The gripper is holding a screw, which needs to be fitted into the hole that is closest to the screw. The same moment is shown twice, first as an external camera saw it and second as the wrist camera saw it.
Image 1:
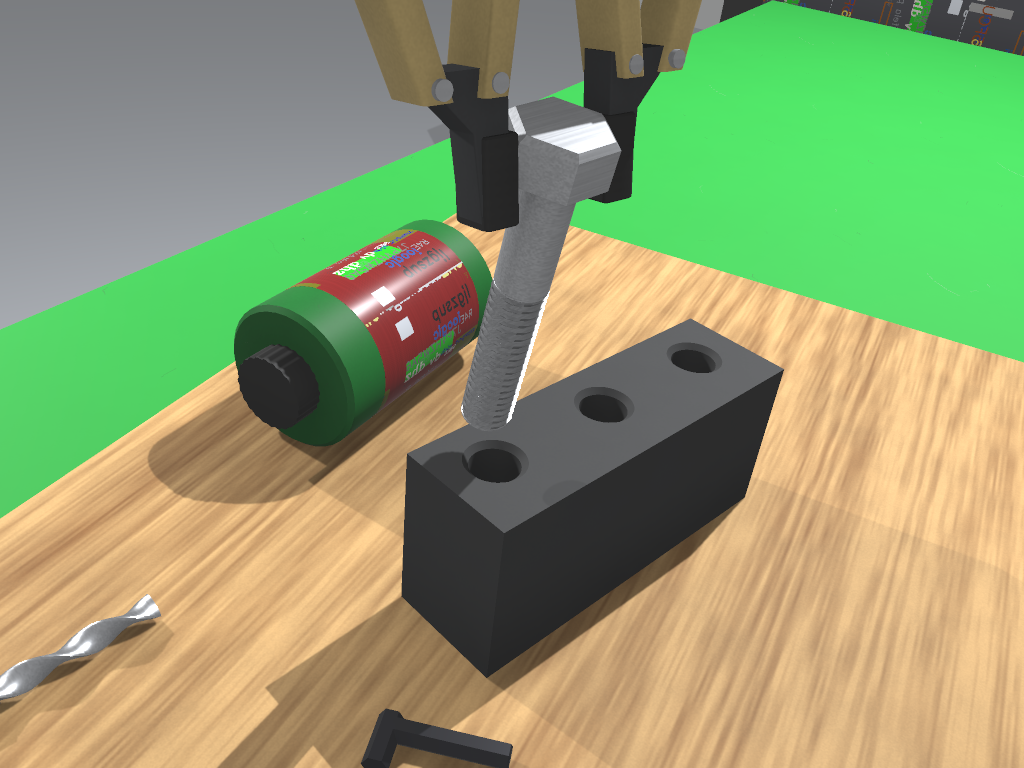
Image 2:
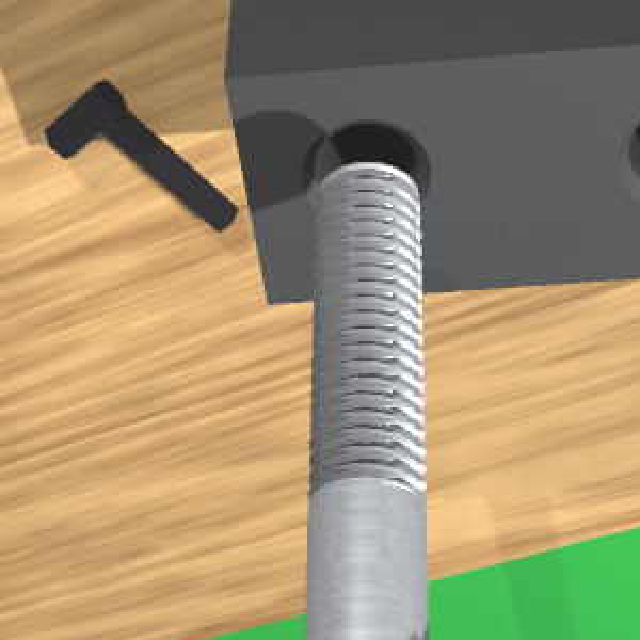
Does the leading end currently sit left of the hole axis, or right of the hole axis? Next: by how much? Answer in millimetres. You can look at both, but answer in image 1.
4.4 mm left
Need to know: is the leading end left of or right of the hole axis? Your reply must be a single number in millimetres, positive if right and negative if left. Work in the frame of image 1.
-4.4
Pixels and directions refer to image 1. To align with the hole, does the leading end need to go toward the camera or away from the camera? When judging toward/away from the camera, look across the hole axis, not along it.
toward
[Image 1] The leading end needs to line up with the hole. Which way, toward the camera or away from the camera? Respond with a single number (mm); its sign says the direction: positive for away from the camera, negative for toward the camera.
-5.2
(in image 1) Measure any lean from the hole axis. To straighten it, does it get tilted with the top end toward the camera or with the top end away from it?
Top away
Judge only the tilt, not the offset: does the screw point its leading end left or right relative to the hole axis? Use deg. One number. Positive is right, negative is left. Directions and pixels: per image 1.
-7
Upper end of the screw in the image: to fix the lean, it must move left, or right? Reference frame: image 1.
left
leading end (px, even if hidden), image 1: (485, 413)
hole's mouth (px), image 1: (495, 460)
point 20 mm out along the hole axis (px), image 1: (501, 408)
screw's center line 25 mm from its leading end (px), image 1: (501, 354)
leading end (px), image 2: (367, 196)
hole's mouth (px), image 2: (366, 177)
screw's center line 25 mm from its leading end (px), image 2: (367, 336)
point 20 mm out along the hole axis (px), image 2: (368, 259)
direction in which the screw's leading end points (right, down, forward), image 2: [0.00, -0.92, 0.40]
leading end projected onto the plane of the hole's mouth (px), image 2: (366, 139)
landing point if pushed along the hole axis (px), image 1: (482, 448)
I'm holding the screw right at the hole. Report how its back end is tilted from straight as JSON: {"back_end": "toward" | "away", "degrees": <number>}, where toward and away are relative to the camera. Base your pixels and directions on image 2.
{"back_end": "away", "degrees": 12}
